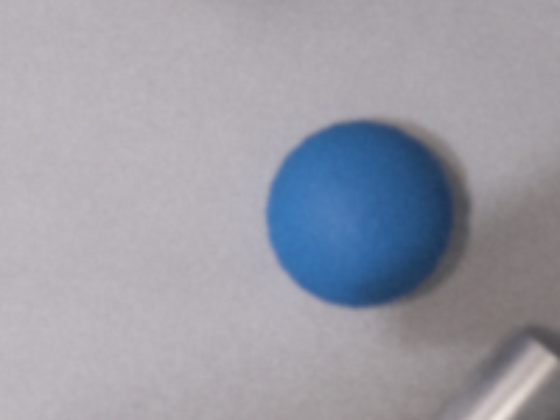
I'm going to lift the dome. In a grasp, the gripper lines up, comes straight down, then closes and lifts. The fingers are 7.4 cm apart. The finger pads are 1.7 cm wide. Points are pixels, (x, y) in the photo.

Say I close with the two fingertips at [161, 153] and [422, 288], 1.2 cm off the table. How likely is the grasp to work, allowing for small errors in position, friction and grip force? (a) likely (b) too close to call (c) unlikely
b
